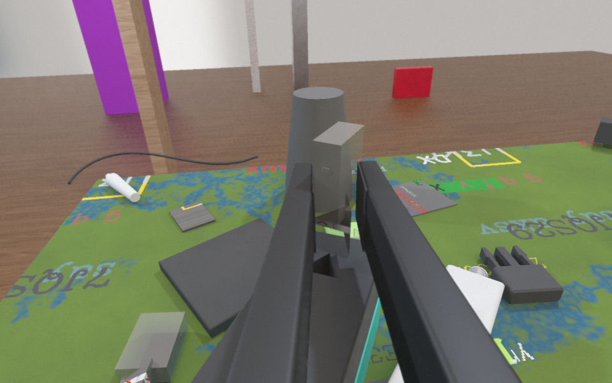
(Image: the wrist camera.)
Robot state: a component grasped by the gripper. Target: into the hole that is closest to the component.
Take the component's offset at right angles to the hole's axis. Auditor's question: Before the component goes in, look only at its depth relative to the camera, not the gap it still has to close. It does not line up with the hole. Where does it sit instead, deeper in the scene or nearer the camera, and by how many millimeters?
Deeper in the scene, 4.2 mm

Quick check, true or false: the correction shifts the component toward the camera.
True

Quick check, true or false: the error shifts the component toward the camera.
False

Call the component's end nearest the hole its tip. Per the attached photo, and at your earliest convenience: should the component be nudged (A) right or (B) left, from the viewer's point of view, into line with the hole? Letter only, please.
B

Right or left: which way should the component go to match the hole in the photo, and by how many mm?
Left, 4.9 mm

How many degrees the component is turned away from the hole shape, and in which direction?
7° clockwise
